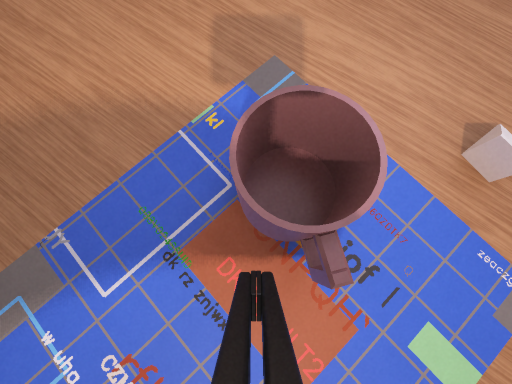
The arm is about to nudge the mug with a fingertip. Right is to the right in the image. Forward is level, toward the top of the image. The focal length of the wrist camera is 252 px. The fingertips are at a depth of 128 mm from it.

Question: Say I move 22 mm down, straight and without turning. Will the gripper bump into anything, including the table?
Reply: No

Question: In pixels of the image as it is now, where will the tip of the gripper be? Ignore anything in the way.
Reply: (256, 279)

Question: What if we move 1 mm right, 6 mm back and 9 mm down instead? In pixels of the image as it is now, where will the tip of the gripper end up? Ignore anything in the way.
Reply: (258, 293)

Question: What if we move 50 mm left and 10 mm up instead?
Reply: (149, 285)

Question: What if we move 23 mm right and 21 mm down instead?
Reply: (294, 279)
